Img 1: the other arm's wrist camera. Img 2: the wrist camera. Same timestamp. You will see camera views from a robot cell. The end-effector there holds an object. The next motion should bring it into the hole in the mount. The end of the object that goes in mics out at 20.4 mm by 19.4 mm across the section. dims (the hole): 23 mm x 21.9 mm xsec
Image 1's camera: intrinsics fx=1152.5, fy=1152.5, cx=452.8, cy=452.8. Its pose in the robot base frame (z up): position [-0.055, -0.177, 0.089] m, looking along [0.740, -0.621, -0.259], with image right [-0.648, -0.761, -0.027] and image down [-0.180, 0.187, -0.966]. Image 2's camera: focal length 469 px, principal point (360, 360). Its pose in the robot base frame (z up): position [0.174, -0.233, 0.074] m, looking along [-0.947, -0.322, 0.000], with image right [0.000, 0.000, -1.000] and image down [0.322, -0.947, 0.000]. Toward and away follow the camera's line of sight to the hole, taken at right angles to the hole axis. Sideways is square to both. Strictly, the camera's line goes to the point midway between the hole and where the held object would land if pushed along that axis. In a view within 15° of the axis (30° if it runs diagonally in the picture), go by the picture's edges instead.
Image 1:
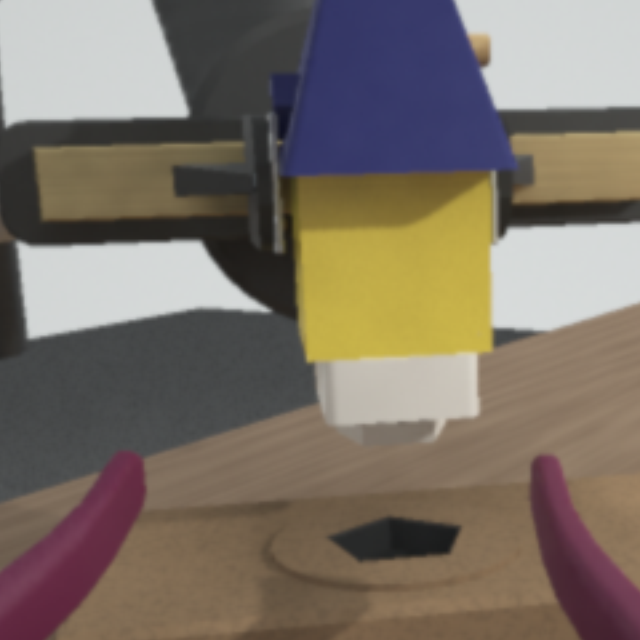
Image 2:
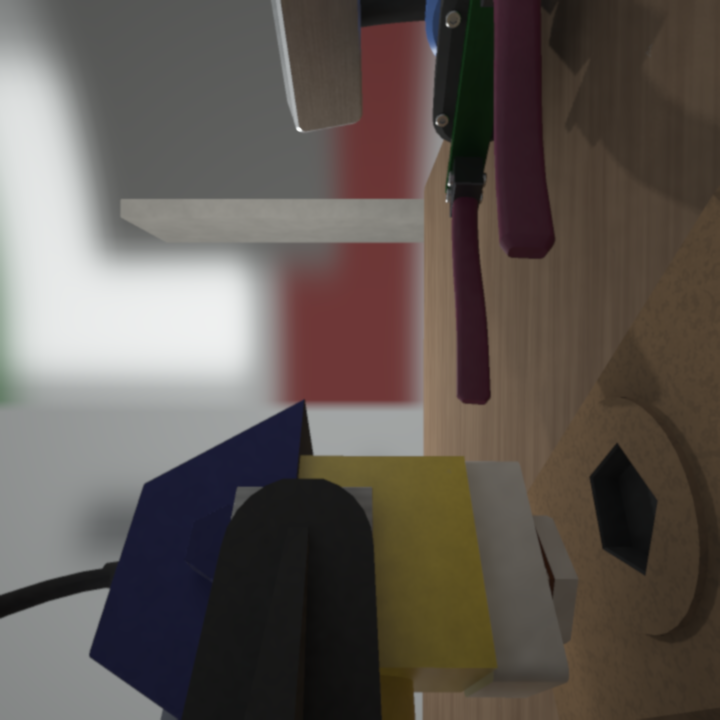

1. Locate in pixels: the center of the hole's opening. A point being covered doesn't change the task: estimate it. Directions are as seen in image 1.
(397, 538)

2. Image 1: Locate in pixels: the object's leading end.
(393, 433)

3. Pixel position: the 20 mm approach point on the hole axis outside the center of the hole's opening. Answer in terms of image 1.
(392, 426)

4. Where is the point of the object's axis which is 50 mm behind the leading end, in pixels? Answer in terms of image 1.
(382, 145)

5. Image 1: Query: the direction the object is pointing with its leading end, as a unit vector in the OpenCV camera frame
[0.02, 0.96, 0.26]

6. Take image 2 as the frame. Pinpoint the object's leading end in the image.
(554, 576)

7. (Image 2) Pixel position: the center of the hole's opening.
(619, 507)

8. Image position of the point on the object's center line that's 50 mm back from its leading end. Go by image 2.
(279, 575)

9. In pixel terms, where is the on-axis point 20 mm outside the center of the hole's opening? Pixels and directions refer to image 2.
(518, 507)

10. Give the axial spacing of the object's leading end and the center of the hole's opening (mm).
15.7 mm

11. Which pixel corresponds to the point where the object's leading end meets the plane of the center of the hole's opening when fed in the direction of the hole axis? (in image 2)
(640, 576)

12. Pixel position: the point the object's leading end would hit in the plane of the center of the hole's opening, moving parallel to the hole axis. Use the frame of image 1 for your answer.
(396, 516)

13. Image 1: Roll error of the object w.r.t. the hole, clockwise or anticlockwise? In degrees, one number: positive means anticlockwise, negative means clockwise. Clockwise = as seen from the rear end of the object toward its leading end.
0

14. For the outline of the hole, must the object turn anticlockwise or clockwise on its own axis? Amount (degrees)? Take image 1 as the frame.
0°

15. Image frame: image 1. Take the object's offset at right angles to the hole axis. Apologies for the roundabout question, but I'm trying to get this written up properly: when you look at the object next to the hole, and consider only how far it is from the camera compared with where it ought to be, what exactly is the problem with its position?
It's too far from the camera

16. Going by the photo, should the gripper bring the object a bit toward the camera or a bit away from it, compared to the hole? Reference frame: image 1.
A bit toward the camera, 12.4 mm.

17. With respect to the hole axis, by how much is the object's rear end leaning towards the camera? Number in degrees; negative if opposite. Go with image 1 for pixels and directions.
0
